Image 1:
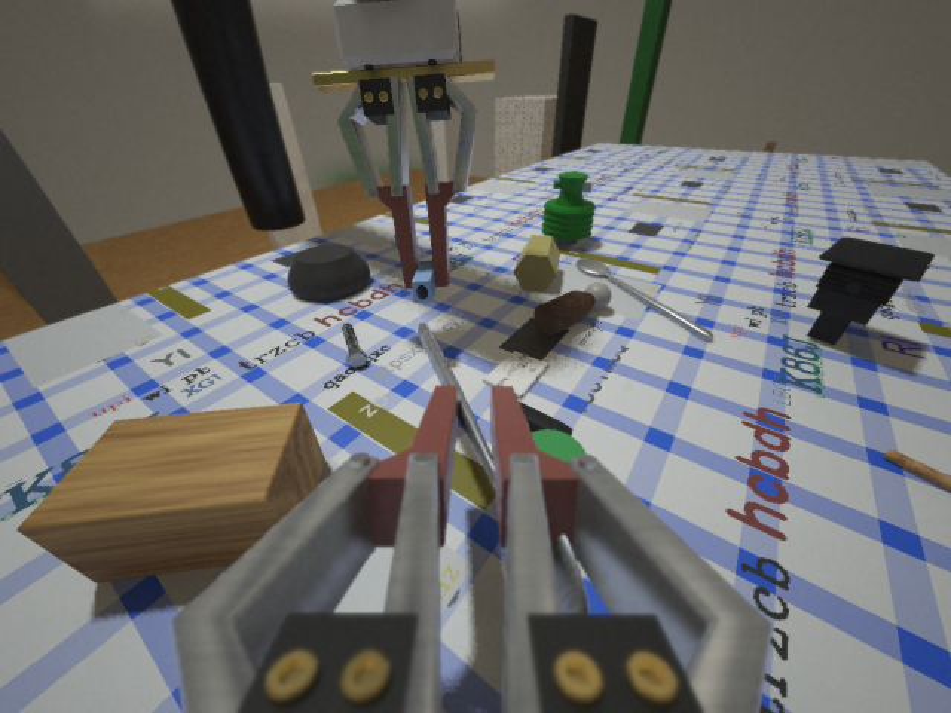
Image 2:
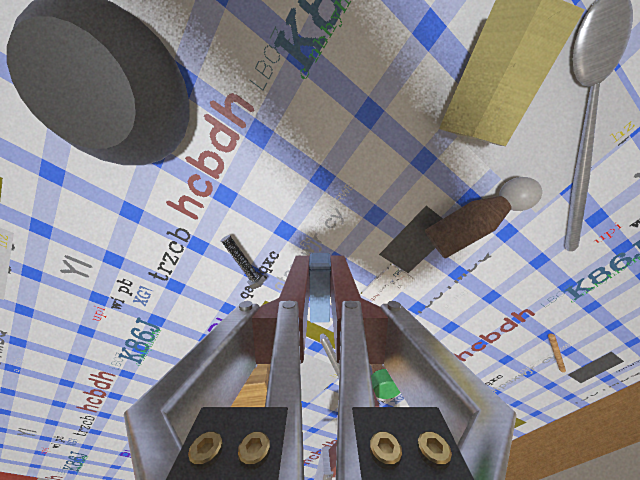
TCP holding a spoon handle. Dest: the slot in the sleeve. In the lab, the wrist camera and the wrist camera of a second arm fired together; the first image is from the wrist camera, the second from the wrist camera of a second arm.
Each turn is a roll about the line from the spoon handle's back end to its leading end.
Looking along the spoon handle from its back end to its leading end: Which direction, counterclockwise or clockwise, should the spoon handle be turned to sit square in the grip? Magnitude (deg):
18° counterclockwise
